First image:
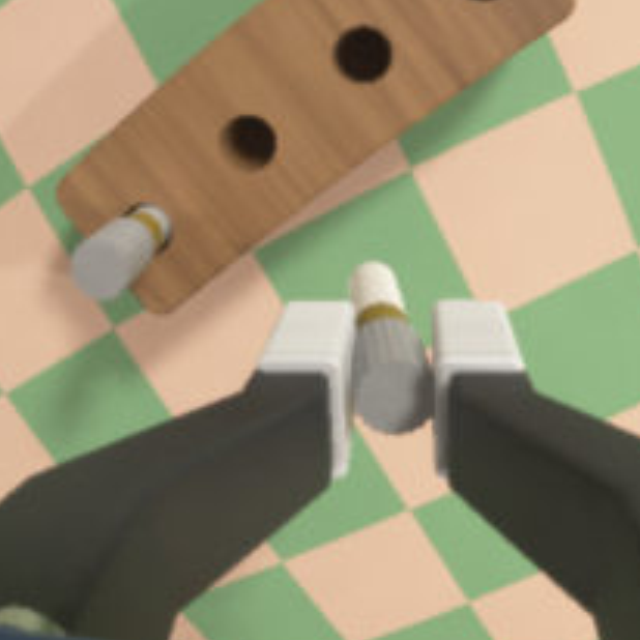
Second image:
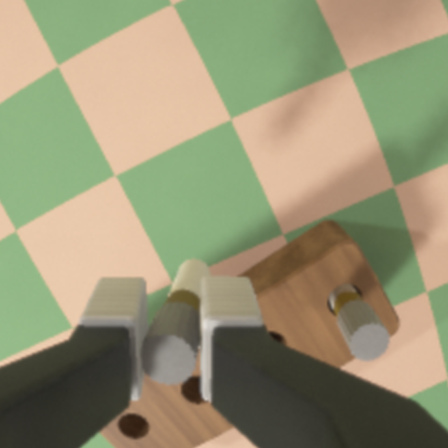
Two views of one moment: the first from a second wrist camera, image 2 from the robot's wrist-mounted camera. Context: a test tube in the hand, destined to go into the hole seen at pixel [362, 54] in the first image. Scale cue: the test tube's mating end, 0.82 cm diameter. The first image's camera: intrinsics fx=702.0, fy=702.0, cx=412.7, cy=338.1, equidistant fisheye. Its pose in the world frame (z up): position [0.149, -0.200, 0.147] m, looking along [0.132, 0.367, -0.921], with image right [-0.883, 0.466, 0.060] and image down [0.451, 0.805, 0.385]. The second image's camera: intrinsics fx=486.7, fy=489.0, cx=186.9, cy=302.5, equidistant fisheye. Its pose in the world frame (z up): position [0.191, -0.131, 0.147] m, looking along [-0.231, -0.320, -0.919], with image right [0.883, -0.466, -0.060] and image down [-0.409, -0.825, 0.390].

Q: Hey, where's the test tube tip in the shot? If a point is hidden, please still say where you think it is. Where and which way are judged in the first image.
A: (371, 282)
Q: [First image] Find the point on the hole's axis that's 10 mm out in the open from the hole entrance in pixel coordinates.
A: (362, 54)
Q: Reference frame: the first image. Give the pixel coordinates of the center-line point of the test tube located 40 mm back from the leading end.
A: (392, 380)
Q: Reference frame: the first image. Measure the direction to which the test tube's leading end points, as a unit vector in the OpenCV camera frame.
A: [-0.12, -0.38, 0.92]
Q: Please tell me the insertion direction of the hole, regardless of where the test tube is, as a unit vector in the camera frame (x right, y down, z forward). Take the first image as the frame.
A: [-0.06, -0.39, 0.92]
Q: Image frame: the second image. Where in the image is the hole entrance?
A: (198, 390)
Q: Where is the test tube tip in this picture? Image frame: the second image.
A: (194, 272)
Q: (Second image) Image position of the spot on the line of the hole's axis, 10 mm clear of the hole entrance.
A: (196, 408)
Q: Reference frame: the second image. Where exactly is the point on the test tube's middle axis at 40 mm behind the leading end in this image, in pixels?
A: (171, 346)
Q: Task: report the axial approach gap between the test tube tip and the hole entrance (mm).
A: 6.6 mm
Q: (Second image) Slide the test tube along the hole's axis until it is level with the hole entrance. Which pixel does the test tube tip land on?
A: (195, 264)
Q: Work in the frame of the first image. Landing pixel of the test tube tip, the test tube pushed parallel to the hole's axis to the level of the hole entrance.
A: (371, 271)
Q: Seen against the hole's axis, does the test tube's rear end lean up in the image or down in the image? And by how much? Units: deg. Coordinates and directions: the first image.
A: 0°
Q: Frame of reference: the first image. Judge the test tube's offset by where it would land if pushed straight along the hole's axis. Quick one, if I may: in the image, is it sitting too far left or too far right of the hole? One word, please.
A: right
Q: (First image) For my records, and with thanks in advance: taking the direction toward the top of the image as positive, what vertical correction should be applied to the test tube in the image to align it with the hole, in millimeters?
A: +40.0 mm
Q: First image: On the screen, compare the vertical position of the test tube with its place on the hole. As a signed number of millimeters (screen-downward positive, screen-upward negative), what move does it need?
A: -40.0 mm
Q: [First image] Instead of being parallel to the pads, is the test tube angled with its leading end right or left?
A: Left
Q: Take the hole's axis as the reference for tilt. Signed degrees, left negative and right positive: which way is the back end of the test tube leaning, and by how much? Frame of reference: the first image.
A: +4°
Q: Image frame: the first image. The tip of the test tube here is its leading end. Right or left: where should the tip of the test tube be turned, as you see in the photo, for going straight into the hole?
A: right
